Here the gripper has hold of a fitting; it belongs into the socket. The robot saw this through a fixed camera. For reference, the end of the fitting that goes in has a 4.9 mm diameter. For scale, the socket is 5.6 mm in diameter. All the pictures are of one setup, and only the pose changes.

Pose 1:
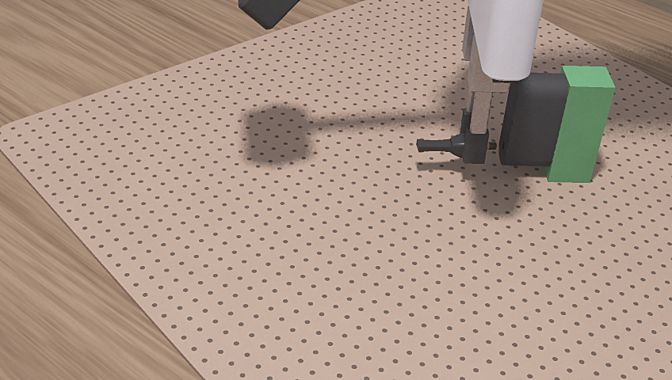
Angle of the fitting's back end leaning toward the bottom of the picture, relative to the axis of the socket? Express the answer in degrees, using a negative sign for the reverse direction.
+1.2
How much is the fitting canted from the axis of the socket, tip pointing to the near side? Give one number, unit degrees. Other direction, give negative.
-5.0
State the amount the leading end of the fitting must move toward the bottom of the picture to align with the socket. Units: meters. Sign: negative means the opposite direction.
0.000
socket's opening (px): (503, 145)

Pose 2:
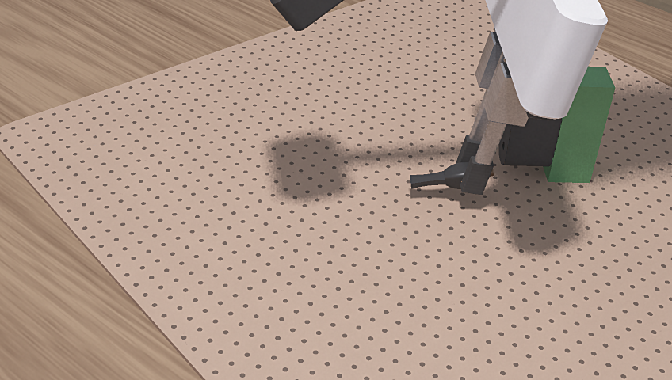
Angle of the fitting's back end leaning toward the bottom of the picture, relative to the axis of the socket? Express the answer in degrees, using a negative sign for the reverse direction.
+8.3
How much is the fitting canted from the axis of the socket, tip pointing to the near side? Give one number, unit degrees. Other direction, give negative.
+7.4
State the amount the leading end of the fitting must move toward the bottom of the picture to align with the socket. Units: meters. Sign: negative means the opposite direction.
-0.017
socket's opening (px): (503, 145)

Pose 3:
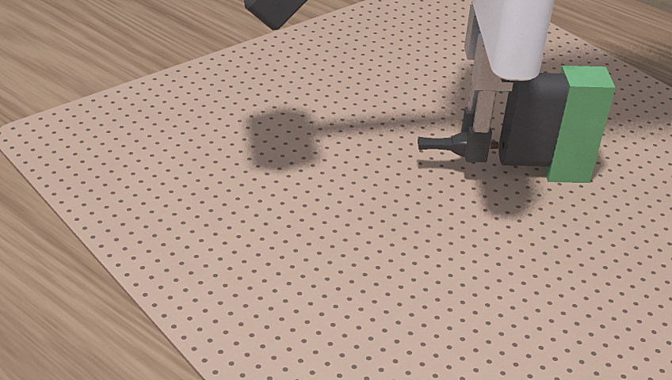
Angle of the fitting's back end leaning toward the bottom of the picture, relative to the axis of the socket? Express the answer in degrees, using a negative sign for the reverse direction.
0.0
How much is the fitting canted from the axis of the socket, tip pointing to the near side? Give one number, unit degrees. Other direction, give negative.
0.0
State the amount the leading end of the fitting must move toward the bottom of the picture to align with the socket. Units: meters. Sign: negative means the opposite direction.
0.000
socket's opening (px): (503, 145)

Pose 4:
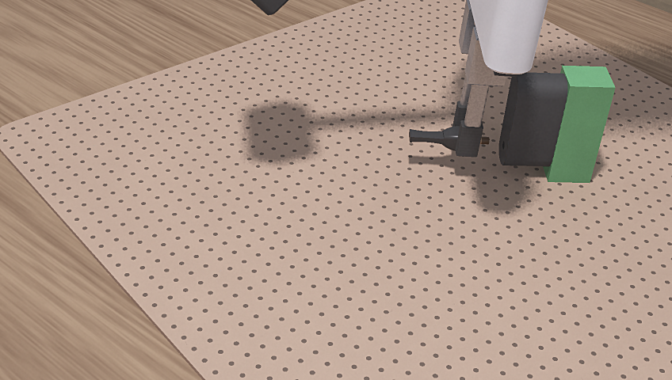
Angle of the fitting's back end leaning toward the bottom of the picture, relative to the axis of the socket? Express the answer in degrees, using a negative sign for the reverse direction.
-2.2
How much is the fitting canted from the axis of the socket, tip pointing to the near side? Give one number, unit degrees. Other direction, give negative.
-0.3
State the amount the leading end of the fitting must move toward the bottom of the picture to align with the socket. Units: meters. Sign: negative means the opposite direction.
+0.003
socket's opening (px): (503, 145)

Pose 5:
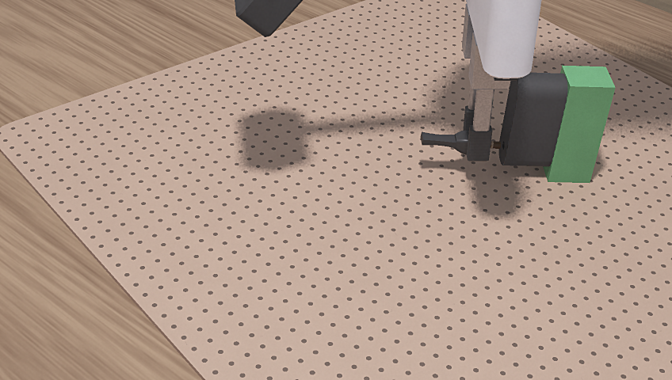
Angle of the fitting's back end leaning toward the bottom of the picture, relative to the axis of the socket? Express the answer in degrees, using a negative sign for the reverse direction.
-3.4
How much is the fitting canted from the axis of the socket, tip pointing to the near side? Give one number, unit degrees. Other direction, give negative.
-4.1
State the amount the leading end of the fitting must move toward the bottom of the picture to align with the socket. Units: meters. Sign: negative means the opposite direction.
0.000
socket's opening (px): (503, 145)

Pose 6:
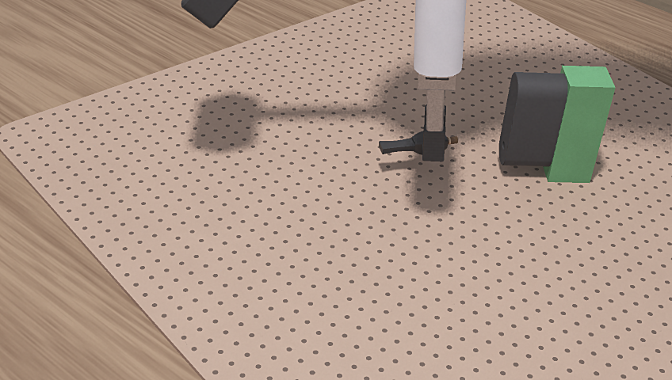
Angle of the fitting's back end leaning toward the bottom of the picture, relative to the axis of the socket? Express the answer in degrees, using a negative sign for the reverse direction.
+7.0
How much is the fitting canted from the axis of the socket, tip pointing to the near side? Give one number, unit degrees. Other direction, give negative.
-9.9
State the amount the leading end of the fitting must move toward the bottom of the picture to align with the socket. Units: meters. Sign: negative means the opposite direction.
+0.003
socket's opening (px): (503, 145)
